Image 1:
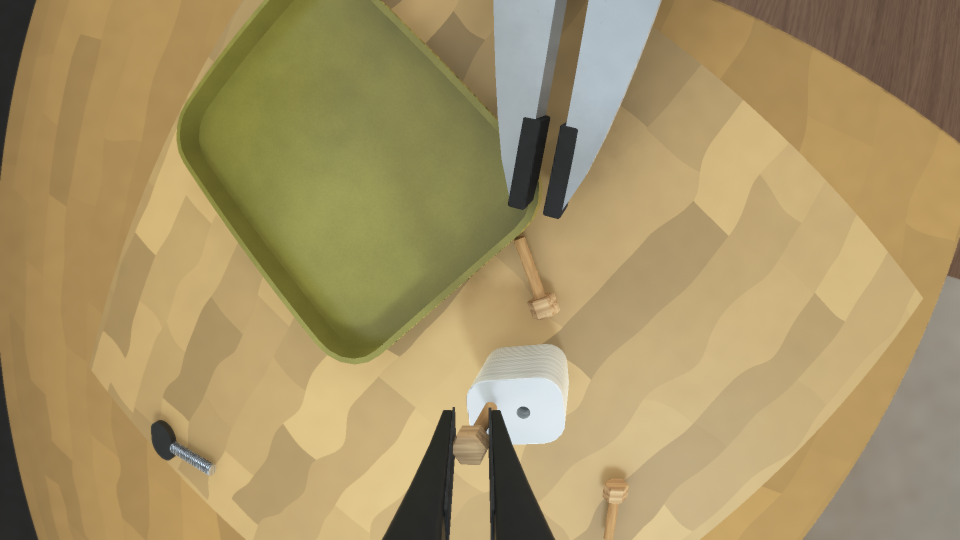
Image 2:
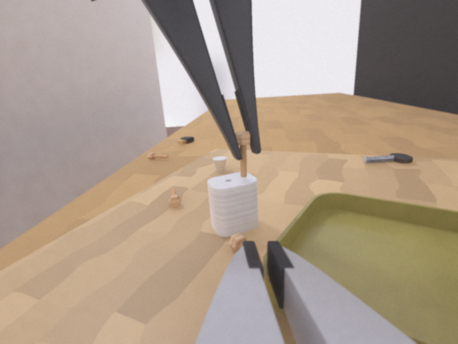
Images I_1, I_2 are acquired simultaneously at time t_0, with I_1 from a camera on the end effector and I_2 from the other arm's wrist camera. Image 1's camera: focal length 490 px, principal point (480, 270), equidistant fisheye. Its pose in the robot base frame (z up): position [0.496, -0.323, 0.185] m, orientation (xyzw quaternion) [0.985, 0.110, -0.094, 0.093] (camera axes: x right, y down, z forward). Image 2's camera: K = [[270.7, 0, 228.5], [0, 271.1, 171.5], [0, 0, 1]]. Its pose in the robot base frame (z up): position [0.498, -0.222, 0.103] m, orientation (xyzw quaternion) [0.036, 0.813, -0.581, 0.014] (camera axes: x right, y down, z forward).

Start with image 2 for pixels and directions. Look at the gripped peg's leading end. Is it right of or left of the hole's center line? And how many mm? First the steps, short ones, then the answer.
Tip at (243, 177), hole at (228, 180)
Gap along the axis ≈ 1.7 mm
Pushed straight in, it lands at (243, 179)
Its miss has a component of 15.5 px right
Scale that way ≈ 1.43 px/mm
Offset = 15.5 / 1.43 = 10.8 mm
Final answer: right, 10.8 mm

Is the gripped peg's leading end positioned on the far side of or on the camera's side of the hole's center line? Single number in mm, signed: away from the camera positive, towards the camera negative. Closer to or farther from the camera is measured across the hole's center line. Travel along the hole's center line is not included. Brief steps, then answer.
Image 2: tip at (243, 177), hole at (228, 180)
Image 1: tip at (491, 407), hole at (523, 412)
Let g be the gap along the axis, d the offset away from image 2's camera, and s the offset to the right in image 2
s ≈ 10.8 mm
In image 2 it looks 1.8 mm out along the axis: 0.94 g + 0.35 d - 0.01 s = 1.8
In image 1 it looks 1.2 mm out along the axis: 0.45 g + 0.89 d - 0.03 s = 1.2
Solving: g = 1.7 mm, d = 0.8 mm
Final answer: +0.8

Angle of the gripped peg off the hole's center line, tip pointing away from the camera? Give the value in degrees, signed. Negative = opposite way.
+1
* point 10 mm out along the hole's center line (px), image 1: (519, 426)
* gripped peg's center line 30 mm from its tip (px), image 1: (468, 448)
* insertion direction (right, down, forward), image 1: [0.21, -0.16, 0.97]
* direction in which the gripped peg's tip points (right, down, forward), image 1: [0.23, -0.13, 0.97]
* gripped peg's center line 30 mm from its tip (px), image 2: (242, 134)
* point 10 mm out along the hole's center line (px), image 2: (227, 167)
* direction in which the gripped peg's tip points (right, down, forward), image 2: [0.04, 0.94, 0.35]
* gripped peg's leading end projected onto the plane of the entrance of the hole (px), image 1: (492, 405)
